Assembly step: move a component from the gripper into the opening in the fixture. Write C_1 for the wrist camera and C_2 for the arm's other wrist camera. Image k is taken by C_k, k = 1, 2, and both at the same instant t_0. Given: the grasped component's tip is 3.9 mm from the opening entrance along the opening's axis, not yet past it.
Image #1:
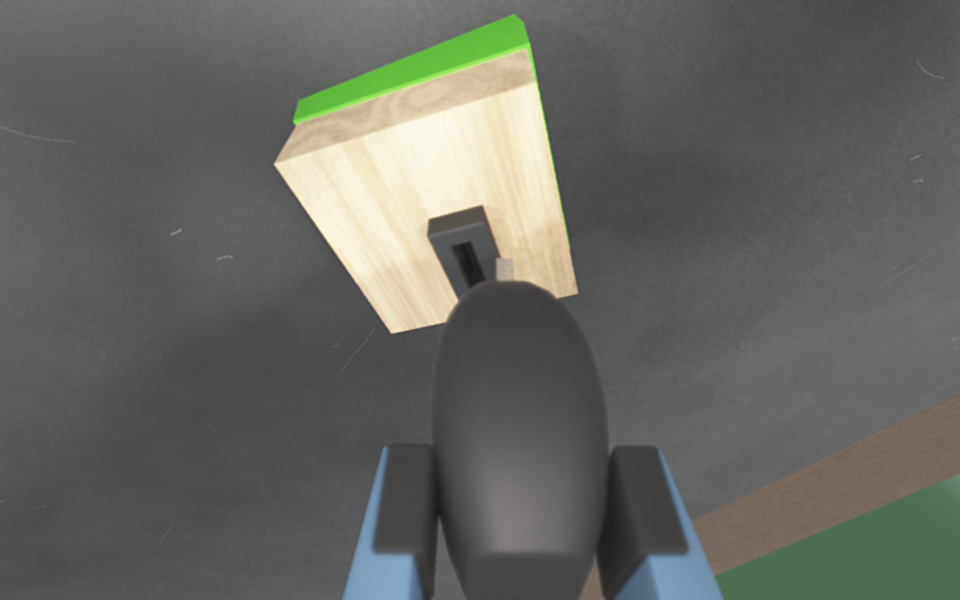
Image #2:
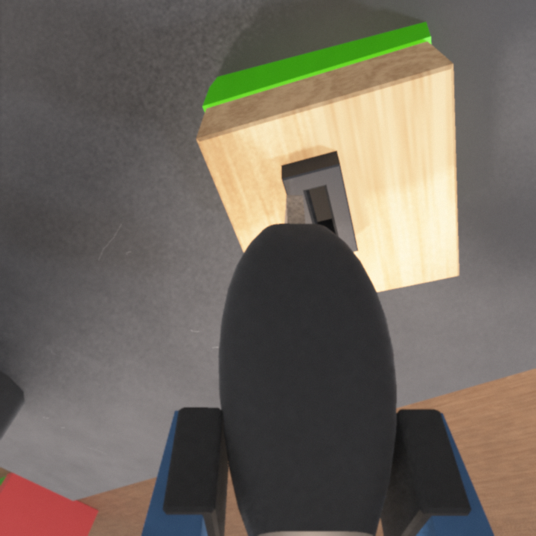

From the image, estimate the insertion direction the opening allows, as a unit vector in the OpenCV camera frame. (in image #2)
[0.01, -0.64, 0.77]

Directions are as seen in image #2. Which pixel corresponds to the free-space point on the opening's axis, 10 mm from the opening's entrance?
(325, 239)

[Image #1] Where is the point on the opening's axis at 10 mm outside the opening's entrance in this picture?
(471, 296)

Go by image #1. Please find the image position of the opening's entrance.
(471, 269)

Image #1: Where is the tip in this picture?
(502, 284)

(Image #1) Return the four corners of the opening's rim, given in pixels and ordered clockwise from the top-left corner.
(452, 247), (470, 242), (489, 290), (472, 294)

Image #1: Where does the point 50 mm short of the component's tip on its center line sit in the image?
(515, 445)

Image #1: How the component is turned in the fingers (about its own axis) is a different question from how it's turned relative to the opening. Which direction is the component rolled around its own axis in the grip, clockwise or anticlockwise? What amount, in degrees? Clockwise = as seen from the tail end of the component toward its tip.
0°

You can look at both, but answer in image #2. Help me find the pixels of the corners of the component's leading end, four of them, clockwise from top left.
(286, 194), (302, 195), (297, 242), (283, 242)

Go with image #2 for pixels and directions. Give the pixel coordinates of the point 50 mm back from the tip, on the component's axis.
(302, 403)

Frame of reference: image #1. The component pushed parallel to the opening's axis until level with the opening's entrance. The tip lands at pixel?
(501, 274)

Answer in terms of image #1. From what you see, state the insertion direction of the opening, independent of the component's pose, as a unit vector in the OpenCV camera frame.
[-0.02, -0.72, 0.69]

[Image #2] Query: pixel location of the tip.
(292, 220)

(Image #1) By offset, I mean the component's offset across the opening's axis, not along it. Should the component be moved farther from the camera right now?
No

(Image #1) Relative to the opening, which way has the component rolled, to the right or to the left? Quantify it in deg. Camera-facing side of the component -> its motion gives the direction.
Right, 18°

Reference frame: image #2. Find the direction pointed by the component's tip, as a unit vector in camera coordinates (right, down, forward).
[0.00, -0.74, 0.67]

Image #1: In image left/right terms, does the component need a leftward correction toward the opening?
Yes

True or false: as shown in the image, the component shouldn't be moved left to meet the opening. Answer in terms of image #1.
False

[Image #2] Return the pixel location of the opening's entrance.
(322, 217)

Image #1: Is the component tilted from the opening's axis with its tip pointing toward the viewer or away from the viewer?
Away

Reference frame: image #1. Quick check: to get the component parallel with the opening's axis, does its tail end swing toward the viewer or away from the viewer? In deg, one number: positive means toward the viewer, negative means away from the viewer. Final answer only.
-8

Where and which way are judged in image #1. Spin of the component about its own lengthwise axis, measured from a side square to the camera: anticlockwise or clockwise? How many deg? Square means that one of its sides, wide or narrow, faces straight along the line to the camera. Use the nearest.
Clockwise, 6°

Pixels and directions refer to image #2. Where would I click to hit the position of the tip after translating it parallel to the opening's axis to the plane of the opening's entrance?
(291, 212)
